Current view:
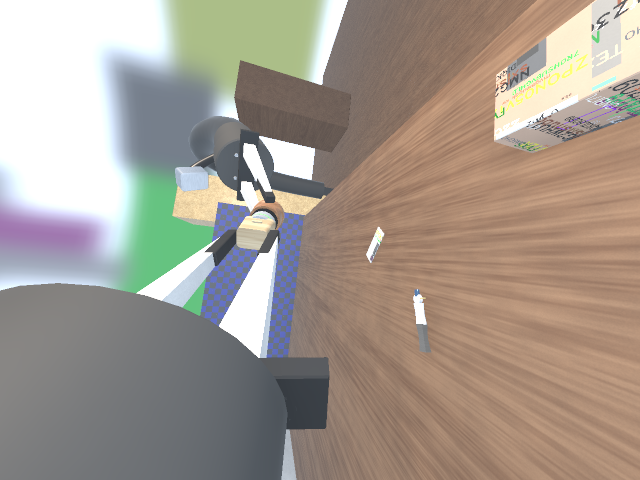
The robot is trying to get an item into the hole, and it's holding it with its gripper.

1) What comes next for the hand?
It's lined up and straight, so slide it straight in.
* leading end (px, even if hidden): (263, 222)
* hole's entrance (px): (264, 221)
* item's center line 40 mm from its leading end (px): (251, 239)
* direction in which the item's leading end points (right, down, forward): [-0.02, -0.38, 0.92]
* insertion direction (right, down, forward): [-0.03, -0.37, 0.93]
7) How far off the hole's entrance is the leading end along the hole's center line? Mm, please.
Can't tell exactly from this far: probably 0 to 16 mm. A closer look would settle it.
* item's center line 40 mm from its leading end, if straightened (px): (252, 238)
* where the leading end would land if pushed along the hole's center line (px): (264, 221)
